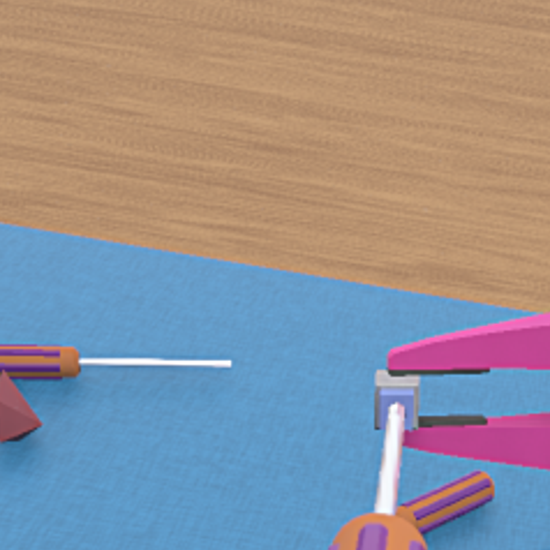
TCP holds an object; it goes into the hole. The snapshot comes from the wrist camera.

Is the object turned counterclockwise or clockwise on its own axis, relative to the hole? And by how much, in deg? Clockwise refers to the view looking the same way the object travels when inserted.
Unclear from this view: probably between 29 deg clockwise and 4 deg counterclockwise. A closer look or another angle would help.
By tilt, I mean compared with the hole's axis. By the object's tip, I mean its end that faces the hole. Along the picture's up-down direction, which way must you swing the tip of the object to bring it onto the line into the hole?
Downward
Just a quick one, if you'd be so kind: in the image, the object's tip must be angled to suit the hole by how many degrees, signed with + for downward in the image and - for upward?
+3°
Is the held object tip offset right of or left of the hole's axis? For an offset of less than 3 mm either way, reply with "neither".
neither
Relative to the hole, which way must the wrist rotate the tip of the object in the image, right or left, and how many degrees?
Left, 2 degrees
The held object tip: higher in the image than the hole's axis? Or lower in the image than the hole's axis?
higher
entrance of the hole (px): [396, 412]
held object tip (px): [397, 411]
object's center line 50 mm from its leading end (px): [388, 483]
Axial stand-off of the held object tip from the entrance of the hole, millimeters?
Unclear from nearly end-on: about 0 to 24 mm. A look from the side would settle it.
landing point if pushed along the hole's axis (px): [397, 396]
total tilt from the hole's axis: 4 deg
